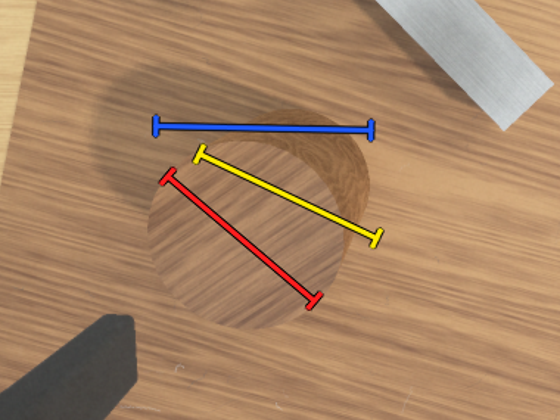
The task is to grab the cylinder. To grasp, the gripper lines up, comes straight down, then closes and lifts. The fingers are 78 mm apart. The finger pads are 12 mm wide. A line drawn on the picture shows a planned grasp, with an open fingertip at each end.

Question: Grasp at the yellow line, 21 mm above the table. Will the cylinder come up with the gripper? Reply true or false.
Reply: true
